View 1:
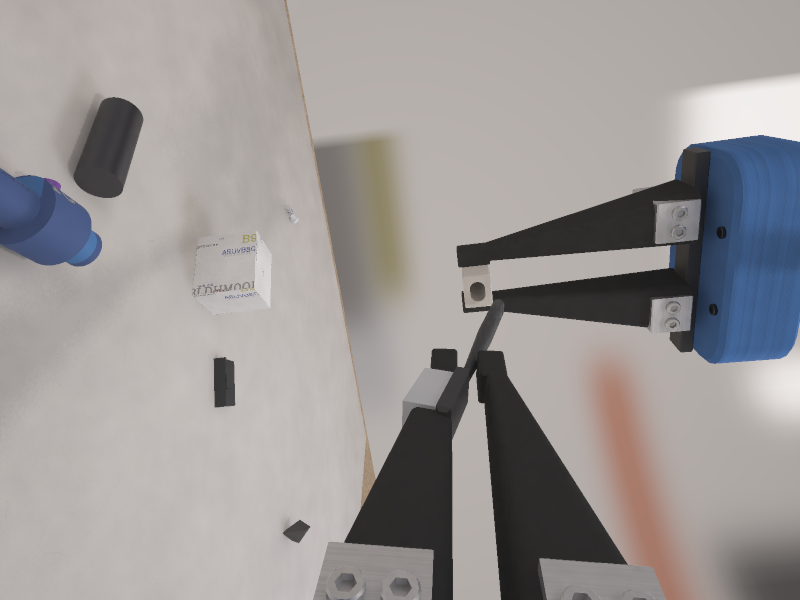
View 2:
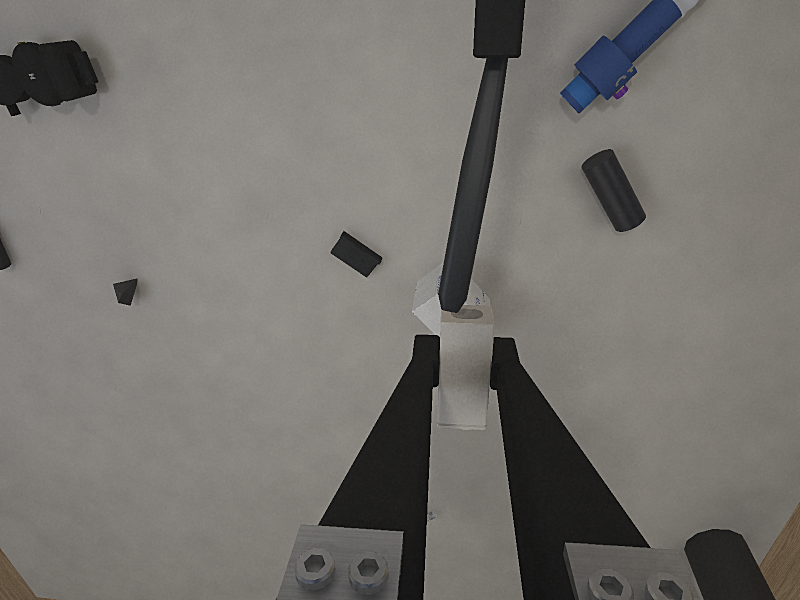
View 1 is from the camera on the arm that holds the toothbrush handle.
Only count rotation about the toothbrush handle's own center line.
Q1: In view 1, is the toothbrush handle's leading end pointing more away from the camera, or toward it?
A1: away
